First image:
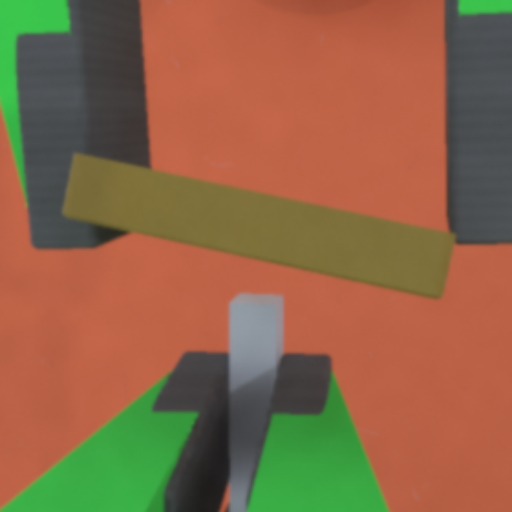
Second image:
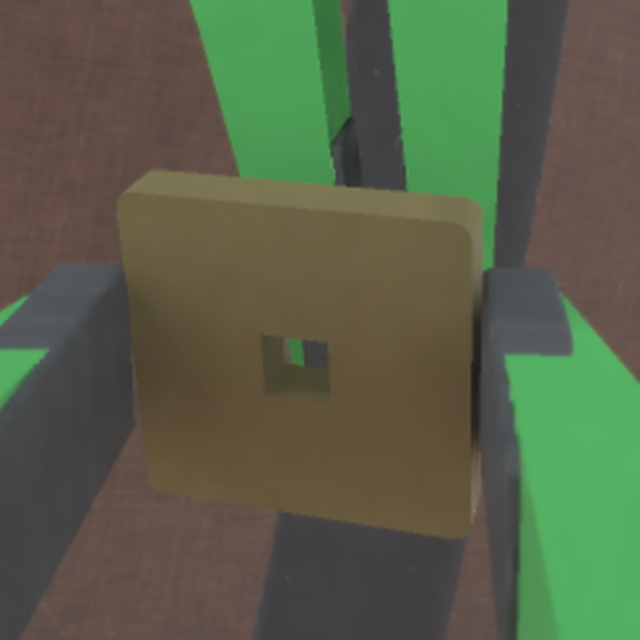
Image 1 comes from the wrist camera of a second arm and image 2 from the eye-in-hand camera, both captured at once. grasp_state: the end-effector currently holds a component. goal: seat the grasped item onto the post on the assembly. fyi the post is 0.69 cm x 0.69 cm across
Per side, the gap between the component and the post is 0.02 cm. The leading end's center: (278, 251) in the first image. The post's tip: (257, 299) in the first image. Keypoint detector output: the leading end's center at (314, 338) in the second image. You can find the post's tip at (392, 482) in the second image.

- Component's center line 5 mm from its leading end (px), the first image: (287, 208)
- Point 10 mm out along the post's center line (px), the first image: (257, 232)
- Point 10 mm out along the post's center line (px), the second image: (385, 530)
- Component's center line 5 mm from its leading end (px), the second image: (299, 363)
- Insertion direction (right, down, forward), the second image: [0.06, -0.22, 0.97]
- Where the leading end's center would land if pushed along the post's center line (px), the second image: (328, 298)
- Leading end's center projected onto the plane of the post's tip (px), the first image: (277, 344)
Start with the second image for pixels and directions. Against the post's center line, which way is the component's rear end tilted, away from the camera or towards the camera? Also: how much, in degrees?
Away, 9°
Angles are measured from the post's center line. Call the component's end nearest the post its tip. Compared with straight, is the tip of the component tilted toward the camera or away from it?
The tip is tilted 9° toward the camera.
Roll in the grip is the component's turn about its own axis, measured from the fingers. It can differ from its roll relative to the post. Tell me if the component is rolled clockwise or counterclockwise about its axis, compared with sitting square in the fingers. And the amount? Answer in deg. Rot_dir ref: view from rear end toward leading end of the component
Counterclockwise, 1°
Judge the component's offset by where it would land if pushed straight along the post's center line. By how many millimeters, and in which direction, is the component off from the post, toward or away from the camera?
21.9 mm toward the camera
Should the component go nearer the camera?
No
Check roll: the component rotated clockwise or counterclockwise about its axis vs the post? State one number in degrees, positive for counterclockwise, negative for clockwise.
-1
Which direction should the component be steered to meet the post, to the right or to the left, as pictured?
It should be steered to the right.
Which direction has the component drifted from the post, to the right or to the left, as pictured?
It has drifted to the left.
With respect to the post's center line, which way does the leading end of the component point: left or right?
Right
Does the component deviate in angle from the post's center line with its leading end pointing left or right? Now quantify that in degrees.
Right, 9°
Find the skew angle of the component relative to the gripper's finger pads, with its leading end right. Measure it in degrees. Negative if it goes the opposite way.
13
